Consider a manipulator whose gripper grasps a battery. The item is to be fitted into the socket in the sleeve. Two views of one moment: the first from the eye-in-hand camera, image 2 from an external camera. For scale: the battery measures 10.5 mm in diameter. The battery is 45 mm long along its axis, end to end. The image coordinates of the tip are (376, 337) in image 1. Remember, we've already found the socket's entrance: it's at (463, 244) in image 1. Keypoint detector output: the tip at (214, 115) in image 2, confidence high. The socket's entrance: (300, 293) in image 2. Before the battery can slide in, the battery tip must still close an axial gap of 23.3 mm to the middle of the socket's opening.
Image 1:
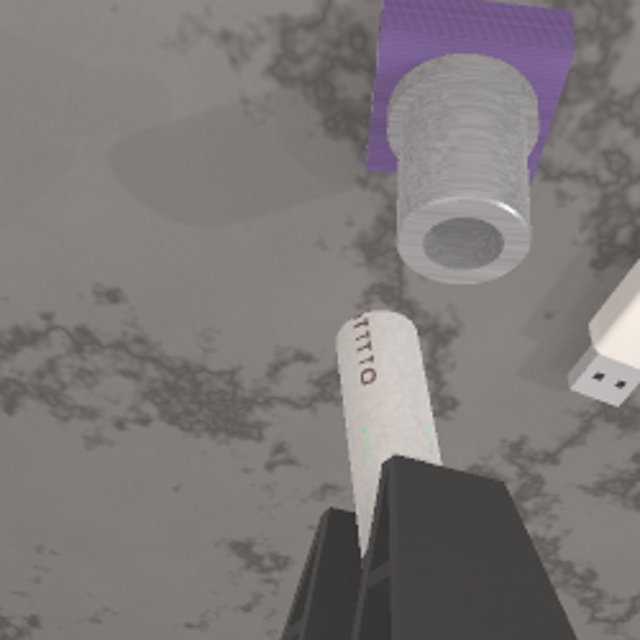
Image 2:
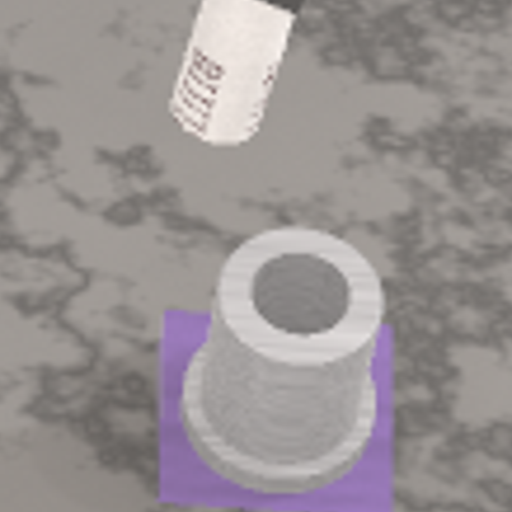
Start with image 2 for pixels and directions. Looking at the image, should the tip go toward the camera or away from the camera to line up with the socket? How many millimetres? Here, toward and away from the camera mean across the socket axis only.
toward, 6 mm

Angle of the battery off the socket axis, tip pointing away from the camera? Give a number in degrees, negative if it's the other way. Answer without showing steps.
-11

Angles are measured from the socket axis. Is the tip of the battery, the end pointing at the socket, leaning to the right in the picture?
No

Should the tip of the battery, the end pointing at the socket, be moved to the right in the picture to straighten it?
Yes

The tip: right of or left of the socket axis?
left

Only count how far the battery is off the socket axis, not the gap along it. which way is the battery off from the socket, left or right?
left

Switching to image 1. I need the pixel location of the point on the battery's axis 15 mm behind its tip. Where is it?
(390, 428)

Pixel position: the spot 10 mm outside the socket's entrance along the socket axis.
(463, 299)

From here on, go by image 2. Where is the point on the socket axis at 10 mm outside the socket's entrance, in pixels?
(310, 245)

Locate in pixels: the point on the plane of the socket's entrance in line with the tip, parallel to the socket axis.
(195, 230)

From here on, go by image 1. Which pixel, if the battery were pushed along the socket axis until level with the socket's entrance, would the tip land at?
(382, 198)
